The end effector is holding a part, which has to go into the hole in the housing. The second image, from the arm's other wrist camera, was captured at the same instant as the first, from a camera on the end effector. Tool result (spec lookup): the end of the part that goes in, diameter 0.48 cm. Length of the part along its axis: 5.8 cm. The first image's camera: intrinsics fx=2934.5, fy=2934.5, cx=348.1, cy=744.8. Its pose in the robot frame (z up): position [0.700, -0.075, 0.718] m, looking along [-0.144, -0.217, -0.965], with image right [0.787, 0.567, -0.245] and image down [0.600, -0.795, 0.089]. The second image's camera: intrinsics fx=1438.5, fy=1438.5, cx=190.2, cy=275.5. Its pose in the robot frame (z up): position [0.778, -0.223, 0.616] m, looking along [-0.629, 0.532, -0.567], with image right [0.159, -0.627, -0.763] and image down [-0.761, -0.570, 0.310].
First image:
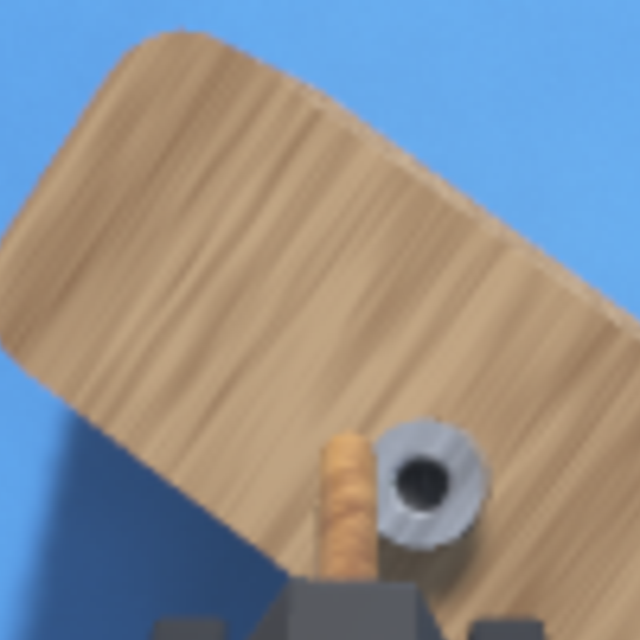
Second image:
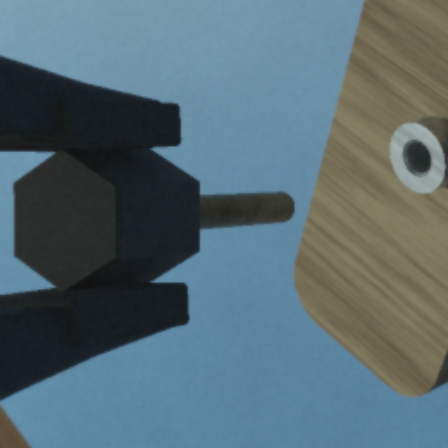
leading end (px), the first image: (347, 459)
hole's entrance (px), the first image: (420, 483)
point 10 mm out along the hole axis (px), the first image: (396, 484)
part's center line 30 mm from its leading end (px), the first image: (347, 619)
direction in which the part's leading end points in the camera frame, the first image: [0.00, -0.48, 0.88]
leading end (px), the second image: (280, 207)
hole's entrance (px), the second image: (417, 158)
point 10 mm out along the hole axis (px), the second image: (374, 175)
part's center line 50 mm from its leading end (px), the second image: (101, 218)
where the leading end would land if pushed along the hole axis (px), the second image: (407, 158)
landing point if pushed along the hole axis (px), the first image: (422, 460)

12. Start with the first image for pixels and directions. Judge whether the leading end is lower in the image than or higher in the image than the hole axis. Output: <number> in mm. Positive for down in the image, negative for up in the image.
-2

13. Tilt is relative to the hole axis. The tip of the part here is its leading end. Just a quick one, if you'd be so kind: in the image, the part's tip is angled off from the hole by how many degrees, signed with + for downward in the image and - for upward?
-24°

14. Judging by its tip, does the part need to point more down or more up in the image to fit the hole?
down
